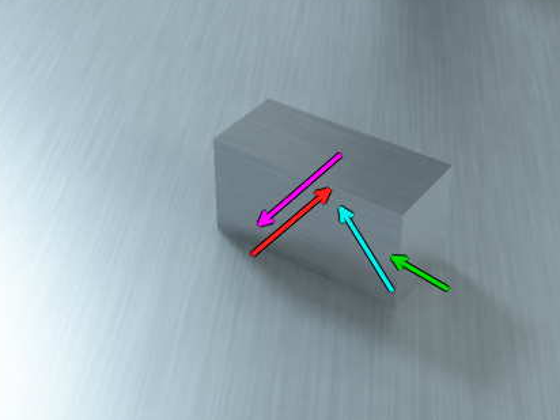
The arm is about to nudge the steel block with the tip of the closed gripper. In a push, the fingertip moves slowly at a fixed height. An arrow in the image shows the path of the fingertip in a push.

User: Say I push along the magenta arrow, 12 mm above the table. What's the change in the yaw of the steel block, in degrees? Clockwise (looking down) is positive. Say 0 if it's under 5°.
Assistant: -45
